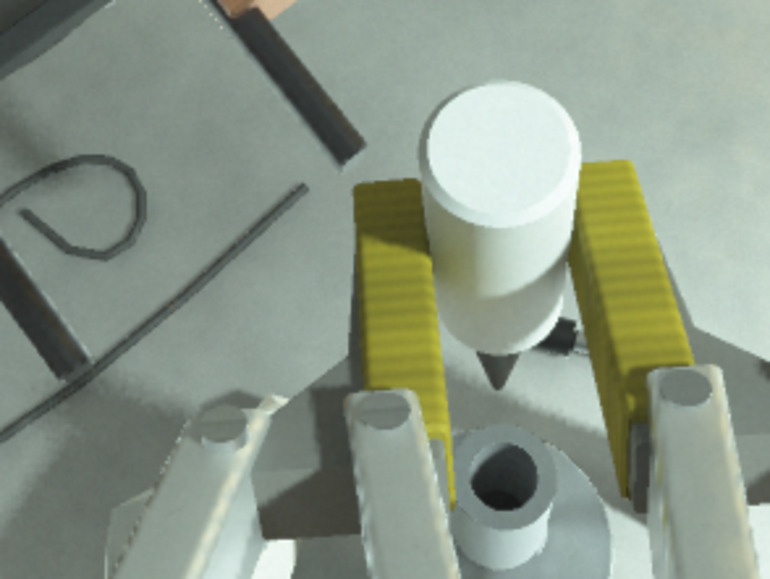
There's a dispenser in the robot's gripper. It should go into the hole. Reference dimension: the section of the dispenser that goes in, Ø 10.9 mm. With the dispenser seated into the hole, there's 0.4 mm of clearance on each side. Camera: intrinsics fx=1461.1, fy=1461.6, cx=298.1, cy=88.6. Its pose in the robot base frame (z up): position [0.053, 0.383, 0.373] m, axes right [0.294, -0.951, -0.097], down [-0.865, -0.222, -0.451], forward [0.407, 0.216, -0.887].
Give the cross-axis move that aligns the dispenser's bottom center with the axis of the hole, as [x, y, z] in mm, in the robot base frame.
[-4.2, -3.1, 0.0]
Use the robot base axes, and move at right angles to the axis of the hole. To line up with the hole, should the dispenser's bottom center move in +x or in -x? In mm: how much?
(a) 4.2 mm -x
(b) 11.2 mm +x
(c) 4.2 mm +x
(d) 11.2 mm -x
a
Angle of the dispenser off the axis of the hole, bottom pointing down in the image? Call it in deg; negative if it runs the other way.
0
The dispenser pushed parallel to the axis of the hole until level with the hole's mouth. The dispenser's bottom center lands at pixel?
(492, 448)
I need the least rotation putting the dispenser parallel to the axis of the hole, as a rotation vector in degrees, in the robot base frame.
[1, 1, 0]
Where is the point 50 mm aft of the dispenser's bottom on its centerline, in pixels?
(498, 268)
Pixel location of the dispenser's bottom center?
(497, 382)
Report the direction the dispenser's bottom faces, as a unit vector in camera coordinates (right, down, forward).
[0.12, 0.45, 0.89]
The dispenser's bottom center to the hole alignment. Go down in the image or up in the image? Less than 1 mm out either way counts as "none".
down
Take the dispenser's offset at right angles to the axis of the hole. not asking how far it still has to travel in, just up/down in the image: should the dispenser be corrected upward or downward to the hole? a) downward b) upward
a
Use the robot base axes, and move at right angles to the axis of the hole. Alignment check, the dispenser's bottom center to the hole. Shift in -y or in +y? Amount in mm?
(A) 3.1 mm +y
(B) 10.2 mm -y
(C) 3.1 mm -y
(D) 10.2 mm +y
C
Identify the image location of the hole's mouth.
(503, 476)
